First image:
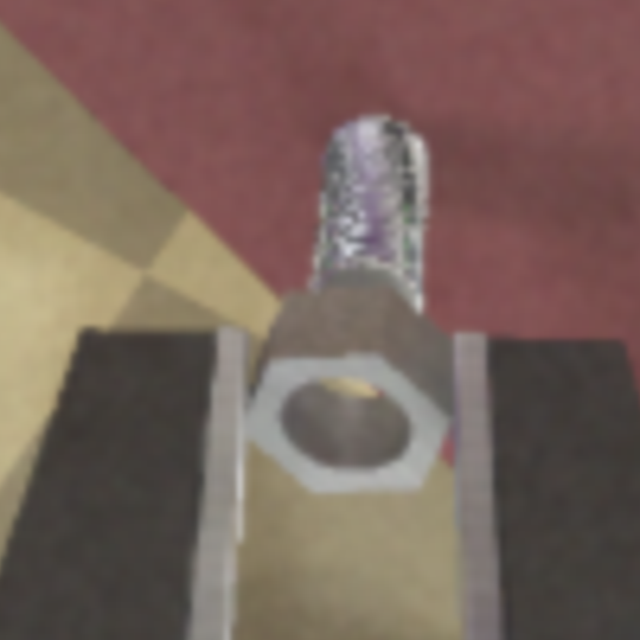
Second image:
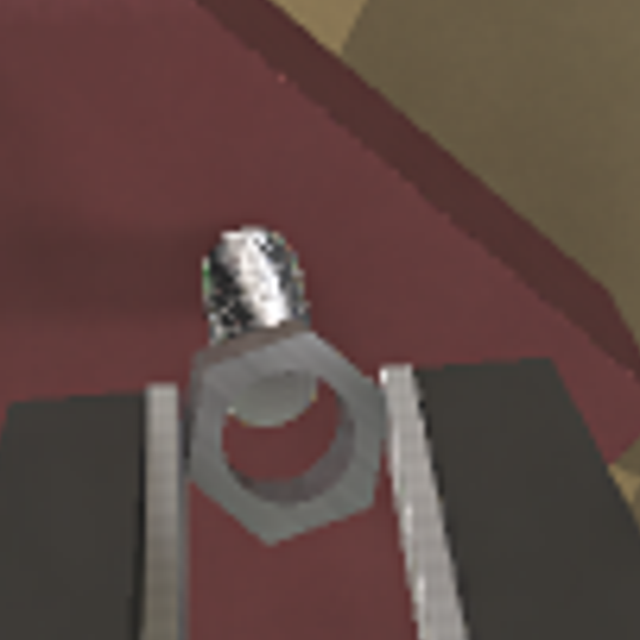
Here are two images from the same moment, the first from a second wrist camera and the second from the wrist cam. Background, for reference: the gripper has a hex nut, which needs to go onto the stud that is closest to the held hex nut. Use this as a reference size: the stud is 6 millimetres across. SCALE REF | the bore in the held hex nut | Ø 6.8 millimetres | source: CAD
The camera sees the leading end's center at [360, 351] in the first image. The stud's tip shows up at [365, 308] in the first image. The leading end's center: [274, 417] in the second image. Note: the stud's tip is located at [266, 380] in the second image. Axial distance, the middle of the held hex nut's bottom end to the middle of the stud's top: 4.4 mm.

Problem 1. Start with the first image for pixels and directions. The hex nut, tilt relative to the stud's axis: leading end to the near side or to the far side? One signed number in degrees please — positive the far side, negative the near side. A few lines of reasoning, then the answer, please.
Leading end at [360, 351]
10 mm back along its center line: [331, 499]
If it were straight, that would be at [352, 464]
The difference has a component of 41.2 px to the far side
At about 17.16 px/mm, that's 41.2 / 17.16 = 2.4 mm
Its rear end leans asin(2.4 / 10) = 14° that way, so its leading end points to the near side
Answer: -14
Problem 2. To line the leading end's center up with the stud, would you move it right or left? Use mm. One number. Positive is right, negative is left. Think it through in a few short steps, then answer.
Leading end at [360, 351], stud at [365, 308]
Gap along the axis ≈ 4.4 mm
Pushed straight on, it lands at [363, 305]
Its miss has a component of 2.2 px left
Scale that way ≈ 18.95 px/mm
Offset = 2.2 / 18.95 = 0.1 mm
Answer: +0.1
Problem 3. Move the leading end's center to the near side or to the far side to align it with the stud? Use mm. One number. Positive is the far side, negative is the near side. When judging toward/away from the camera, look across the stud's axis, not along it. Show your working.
The first image: leading end at [360, 351], stud at [365, 308]
The second image: leading end at [274, 417], stud at [266, 380]
Let g be the gap along the axis, d the offset away from the first image's camera, and s the offset to the right in the first image
s ≈ -0.1 mm
In the first image it looks 2.2 mm out along the axis: 0.53 g + 0.85 d = 2.2
In the second image it looks 2.0 mm out along the axis: 0.42 g - 0.9 d - 0.08 s = 2.0
Solving: g = 4.4 mm, d = -0.2 mm
Answer: +0.2
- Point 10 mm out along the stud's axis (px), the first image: [357, 416]
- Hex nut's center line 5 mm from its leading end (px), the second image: [288, 437]
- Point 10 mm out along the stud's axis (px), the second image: [279, 464]
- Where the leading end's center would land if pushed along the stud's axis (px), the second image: [269, 382]
